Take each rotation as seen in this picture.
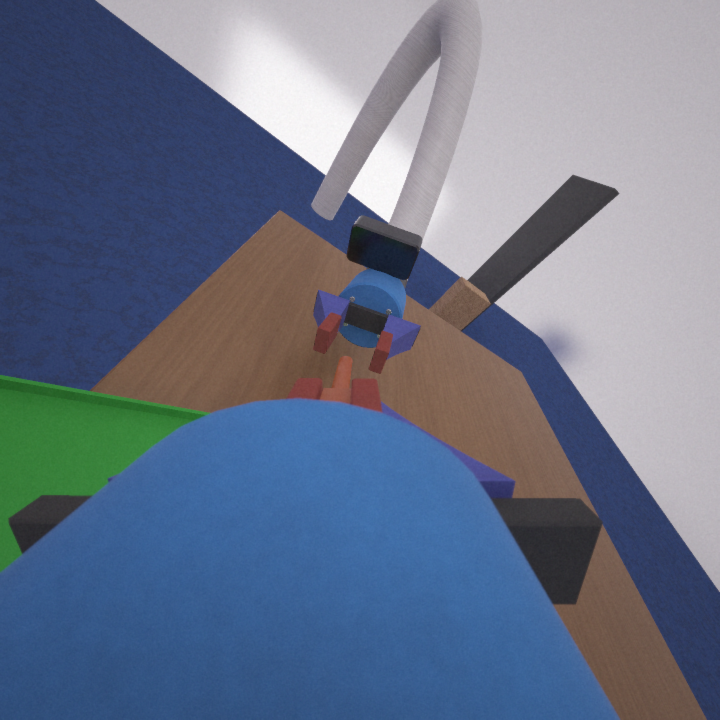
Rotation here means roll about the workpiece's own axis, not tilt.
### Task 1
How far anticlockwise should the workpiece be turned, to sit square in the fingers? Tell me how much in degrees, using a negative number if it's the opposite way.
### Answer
1
